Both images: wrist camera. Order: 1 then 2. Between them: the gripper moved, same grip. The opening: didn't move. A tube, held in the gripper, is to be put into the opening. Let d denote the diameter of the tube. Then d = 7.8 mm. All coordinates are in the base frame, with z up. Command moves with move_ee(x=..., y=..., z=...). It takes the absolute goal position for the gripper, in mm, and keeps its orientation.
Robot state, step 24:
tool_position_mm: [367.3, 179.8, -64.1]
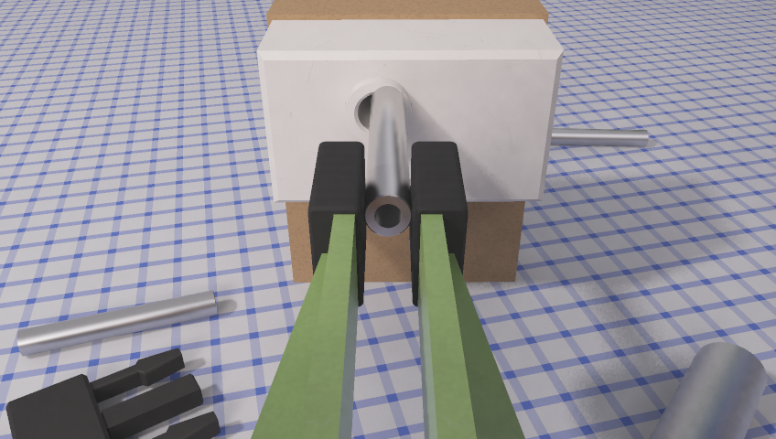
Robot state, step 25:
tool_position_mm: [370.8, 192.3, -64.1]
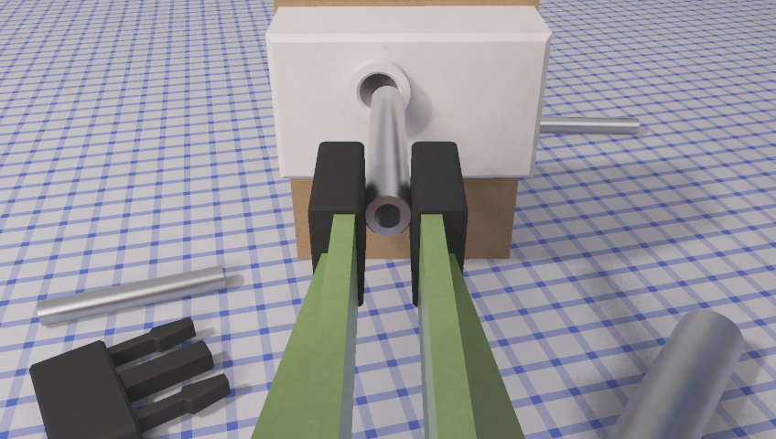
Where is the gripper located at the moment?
[370.8, 192.3, -64.1]

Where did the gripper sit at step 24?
[367.3, 179.8, -64.1]

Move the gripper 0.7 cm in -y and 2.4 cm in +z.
move_ee(x=370.8, y=185.3, z=-40.1)
